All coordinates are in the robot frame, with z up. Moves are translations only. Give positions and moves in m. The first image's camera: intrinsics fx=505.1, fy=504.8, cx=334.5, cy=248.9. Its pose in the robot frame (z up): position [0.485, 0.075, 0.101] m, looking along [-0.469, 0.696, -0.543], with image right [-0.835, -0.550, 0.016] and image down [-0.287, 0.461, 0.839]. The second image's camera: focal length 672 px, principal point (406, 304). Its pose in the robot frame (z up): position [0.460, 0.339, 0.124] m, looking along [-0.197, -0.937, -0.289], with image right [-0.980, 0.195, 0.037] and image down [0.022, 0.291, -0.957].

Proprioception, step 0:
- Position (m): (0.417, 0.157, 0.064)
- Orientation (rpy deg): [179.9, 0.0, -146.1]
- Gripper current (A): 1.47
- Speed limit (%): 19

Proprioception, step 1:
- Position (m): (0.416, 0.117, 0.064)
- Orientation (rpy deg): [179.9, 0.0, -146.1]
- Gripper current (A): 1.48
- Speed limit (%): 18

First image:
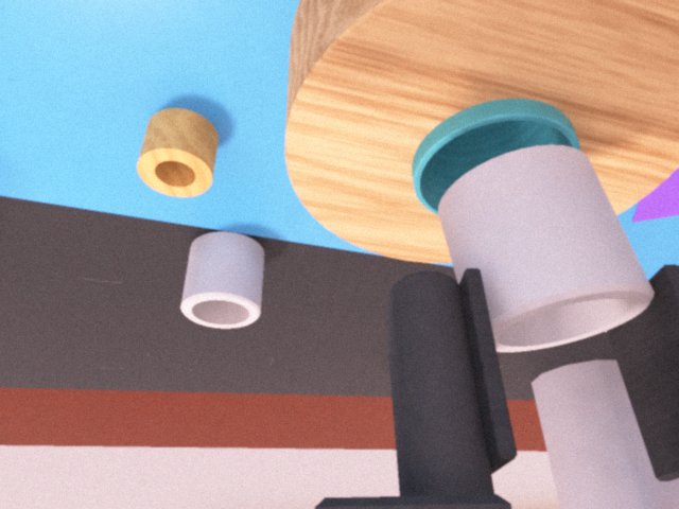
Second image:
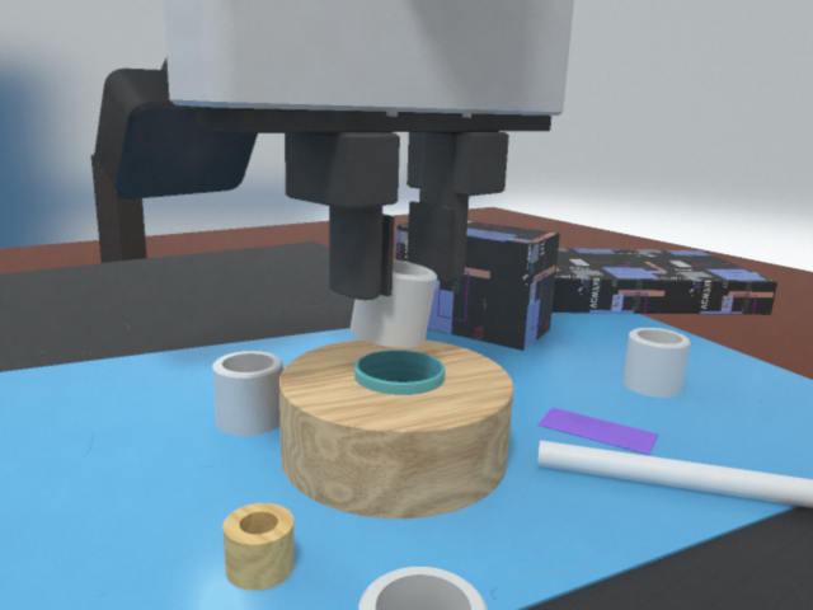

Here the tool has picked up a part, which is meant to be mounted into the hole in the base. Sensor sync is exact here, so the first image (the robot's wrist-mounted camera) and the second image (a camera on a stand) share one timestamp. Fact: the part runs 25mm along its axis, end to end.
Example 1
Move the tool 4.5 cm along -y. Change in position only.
(0.000, -0.045, 0.000)

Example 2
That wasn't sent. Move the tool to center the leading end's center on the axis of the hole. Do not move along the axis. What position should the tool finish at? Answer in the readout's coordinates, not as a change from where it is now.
(0.412, 0.122, 0.064)

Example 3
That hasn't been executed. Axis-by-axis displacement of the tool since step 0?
(-0.001, -0.040, 0.000)

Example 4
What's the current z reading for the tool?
0.064 m
